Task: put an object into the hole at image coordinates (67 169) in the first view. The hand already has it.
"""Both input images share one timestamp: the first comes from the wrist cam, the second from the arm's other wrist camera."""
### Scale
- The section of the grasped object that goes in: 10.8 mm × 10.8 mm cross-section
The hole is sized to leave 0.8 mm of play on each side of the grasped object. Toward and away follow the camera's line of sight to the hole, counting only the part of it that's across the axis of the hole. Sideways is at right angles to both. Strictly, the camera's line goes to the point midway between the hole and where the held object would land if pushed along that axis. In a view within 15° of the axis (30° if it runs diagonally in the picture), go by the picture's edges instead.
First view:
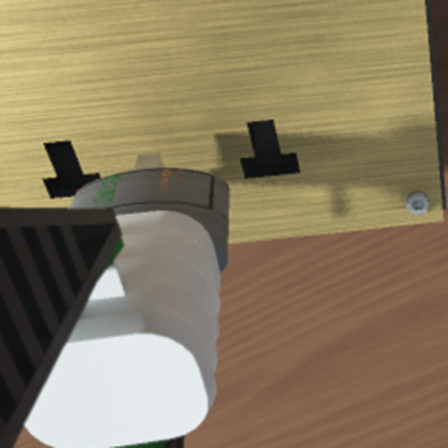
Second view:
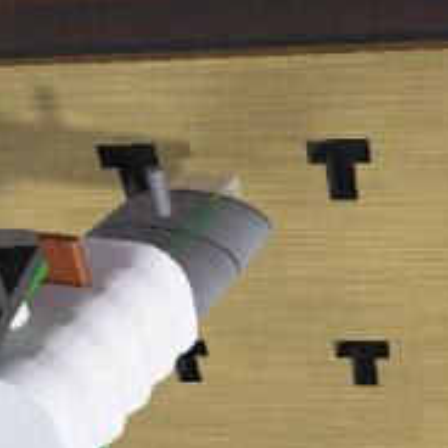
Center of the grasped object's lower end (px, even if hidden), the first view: (156, 178)
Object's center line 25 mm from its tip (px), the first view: (144, 236)
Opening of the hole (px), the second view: (340, 170)
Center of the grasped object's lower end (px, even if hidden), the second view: (216, 200)
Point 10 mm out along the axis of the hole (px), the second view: (330, 191)
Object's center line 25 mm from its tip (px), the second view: (152, 262)
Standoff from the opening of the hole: 12 mm
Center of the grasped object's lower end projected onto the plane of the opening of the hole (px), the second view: (234, 176)
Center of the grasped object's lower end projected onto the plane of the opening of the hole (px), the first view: (167, 156)
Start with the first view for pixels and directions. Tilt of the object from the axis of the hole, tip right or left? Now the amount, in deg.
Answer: 7° left
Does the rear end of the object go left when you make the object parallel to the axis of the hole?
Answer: Yes
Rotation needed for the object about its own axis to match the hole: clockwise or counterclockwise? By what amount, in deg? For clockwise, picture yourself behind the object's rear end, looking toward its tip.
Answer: 3° counterclockwise
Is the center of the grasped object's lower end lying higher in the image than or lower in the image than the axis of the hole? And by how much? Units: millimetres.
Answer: 2 mm higher
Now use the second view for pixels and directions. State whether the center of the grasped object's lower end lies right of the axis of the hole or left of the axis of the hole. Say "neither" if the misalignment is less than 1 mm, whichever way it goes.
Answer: Left
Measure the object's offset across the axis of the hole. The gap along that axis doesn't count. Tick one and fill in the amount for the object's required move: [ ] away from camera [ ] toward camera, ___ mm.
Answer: Toward camera, 14 mm
